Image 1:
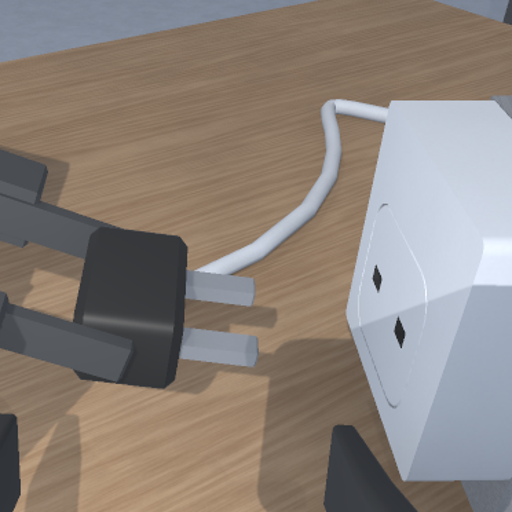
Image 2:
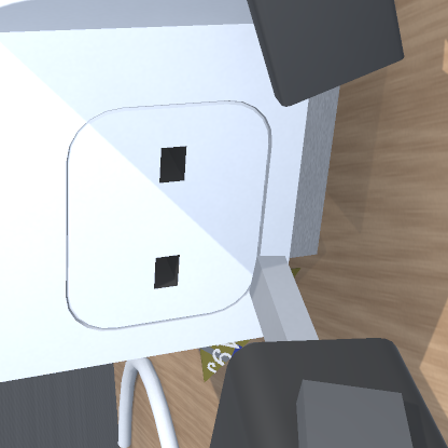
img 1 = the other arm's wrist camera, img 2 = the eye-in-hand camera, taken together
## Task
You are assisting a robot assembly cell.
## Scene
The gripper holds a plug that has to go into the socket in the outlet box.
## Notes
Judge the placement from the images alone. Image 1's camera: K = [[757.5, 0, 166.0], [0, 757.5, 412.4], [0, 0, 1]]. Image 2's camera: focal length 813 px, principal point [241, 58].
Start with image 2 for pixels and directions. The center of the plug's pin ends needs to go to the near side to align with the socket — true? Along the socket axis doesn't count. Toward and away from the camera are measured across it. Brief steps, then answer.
Image 2: leading end at [252, 332], socket at [169, 219]
Image 1: leading end at [255, 320], socket at [387, 304]
Let g be the gap along the axis, d the offset away from image 2's camera, and s the offset to the right in image 2
s ≈ 4.0 mm
In image 2 it looks 19.5 mm out along the axis: 0.59 g + 0.81 d - 0.02 s = 19.5
In image 1 it looks 30.4 mm out along the axis: 0.95 g + 0.3 d + 0.06 s = 30.4
Solving: g = 31.3 mm, d = 1.4 mm
Answer: yes
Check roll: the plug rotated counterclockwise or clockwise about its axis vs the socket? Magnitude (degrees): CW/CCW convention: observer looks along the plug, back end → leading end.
clockwise, 4 deg
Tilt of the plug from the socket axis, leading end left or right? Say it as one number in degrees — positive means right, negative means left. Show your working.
Leading end at [252, 332]
10 mm back along its center line: [269, 387]
If it were straight, that would be at [277, 382]
The difference has a component of 9.5 px left
At about 7.59 px/mm, that's 9.5 / 7.59 = 1.3 mm
Its back end leans asin(1.3 / 10) = 7° that way, so its leading end points right
Answer: 7
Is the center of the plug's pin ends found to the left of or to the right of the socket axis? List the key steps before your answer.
Leading end at [252, 332], socket at [169, 219]
Gap along the axis ≈ 31.2 mm
Pushed straight in, it lands at [193, 215]
Its miss has a component of 23.0 px right
Scale that way ≈ 5.73 px/mm
Offset = 23.0 / 5.73 = 4.0 mm
Answer: right
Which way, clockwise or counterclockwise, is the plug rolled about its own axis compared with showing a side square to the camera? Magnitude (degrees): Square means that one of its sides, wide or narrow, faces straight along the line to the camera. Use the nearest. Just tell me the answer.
clockwise, 23 deg
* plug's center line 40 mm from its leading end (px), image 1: [88, 300]
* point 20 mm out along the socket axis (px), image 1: [304, 305]
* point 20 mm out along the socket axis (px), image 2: [201, 290]
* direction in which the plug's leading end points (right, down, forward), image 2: [-0.22, -0.44, 0.87]
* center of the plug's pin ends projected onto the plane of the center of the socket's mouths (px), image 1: [384, 319]
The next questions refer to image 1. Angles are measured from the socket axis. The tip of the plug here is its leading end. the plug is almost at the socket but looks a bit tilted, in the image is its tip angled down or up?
its tip is angled down.
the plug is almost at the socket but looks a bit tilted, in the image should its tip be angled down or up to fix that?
its tip should be angled up.
